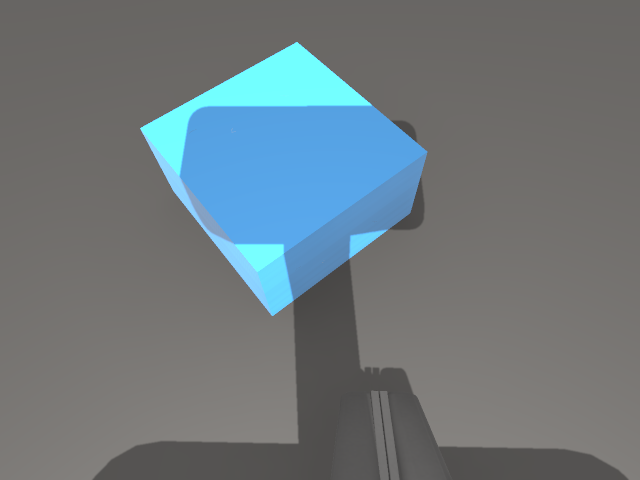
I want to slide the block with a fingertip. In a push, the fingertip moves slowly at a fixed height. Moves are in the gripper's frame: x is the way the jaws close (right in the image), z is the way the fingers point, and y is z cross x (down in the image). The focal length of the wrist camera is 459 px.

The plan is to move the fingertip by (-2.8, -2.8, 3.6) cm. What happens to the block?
It slides, and turns clockwise by about 25° (seen from above).
